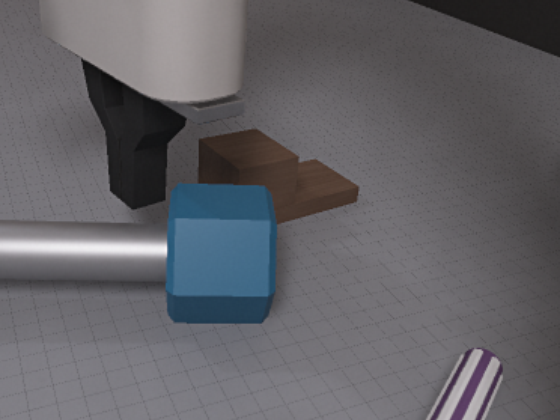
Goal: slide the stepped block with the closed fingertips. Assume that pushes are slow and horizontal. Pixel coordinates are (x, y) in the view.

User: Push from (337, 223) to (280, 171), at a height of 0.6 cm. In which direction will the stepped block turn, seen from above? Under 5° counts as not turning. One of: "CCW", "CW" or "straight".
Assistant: CCW
